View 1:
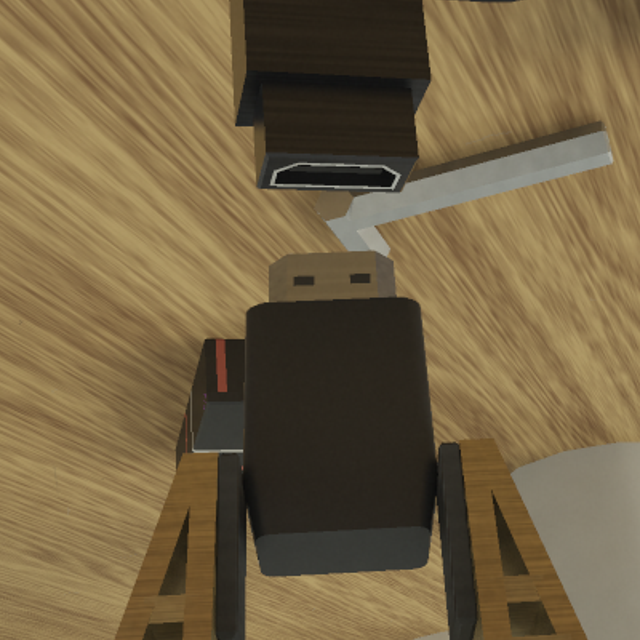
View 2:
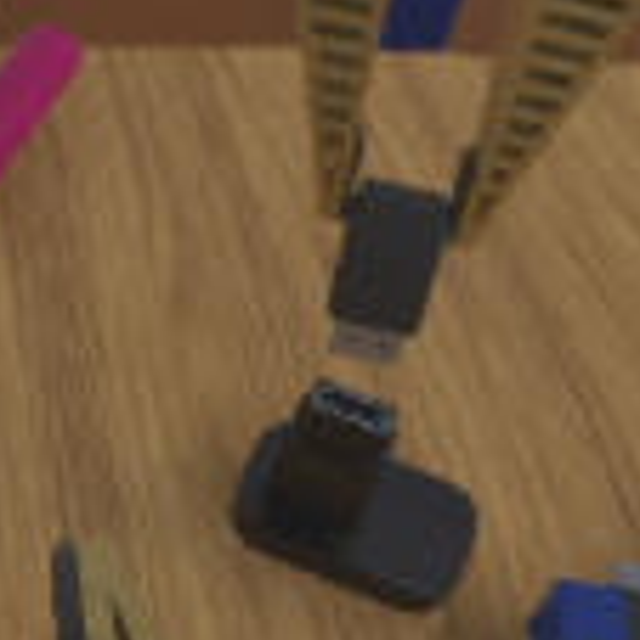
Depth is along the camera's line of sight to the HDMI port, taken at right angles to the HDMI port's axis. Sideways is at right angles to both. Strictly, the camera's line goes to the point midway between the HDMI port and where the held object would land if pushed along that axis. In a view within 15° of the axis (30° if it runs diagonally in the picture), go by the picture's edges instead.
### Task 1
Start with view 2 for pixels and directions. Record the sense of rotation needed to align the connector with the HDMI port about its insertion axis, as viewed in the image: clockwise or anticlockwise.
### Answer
clockwise
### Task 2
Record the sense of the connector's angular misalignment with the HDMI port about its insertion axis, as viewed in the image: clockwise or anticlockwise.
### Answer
anticlockwise
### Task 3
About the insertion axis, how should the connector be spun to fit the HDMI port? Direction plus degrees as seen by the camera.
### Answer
CW 11°
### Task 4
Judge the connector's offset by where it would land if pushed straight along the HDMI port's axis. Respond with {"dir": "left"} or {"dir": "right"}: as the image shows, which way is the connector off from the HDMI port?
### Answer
{"dir": "left"}
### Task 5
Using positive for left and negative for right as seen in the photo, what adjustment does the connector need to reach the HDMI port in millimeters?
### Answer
-2.1 mm
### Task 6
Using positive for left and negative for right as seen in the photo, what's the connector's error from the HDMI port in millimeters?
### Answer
+2.1 mm
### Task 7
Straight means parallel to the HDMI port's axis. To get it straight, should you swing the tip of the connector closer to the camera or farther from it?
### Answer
farther
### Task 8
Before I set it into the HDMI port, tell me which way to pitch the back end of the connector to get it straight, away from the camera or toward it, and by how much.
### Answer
Toward the camera by 18°
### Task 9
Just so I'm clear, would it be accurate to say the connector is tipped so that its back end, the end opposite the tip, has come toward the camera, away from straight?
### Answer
No
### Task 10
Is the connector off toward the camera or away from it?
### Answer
away
